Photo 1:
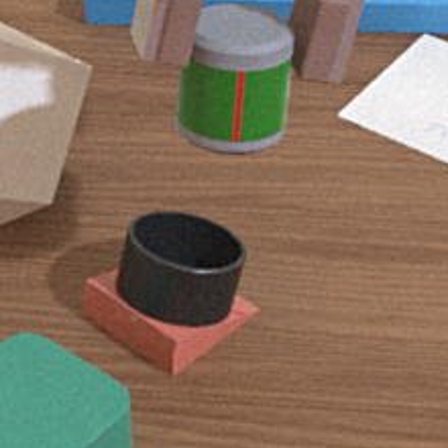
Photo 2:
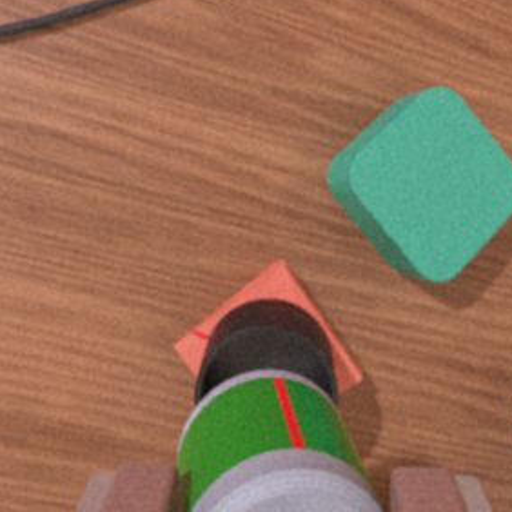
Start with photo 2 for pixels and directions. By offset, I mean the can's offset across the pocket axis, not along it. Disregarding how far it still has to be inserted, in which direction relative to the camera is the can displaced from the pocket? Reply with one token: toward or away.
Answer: toward
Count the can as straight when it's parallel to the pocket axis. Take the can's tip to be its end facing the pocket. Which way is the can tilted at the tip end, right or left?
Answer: Left
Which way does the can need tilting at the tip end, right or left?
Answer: Right
